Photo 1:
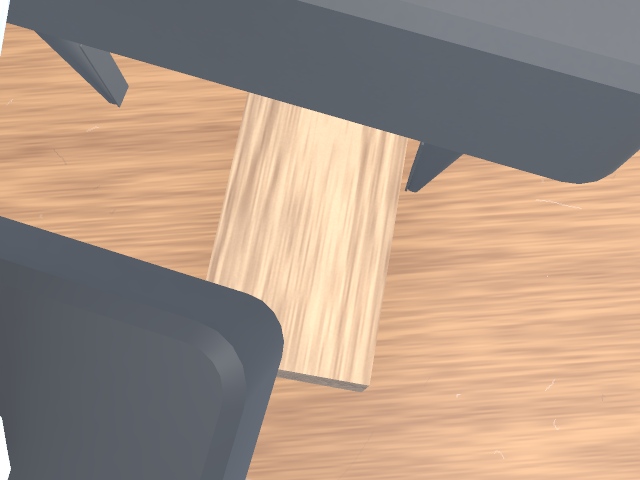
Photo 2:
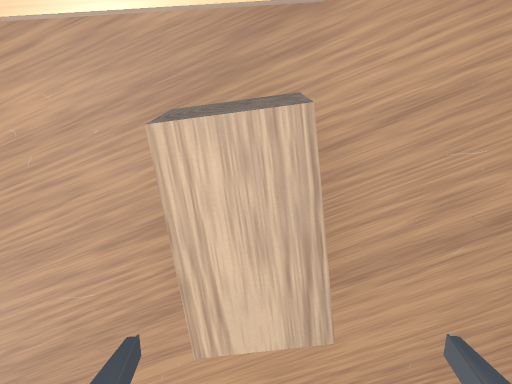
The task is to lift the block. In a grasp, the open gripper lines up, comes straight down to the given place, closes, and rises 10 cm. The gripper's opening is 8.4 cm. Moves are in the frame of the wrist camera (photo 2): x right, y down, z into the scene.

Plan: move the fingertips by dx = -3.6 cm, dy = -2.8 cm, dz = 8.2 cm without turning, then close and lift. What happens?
A finger hits the block on the way in.

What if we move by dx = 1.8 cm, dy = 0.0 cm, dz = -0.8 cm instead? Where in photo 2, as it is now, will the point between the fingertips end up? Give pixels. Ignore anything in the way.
[365, 356]

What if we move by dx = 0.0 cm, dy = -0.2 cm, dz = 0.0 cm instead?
[292, 336]
